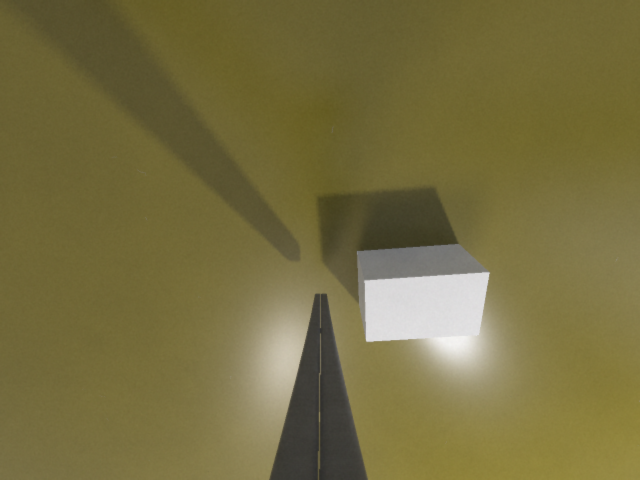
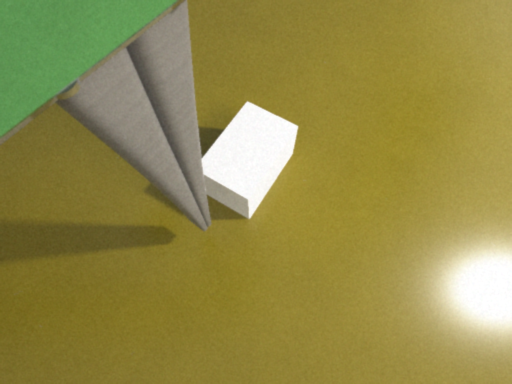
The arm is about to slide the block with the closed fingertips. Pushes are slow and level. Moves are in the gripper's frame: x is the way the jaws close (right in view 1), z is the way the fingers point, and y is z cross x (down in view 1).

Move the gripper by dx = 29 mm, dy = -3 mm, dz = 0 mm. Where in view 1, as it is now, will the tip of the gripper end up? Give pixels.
(377, 295)

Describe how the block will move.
It slides along with almost no turn.
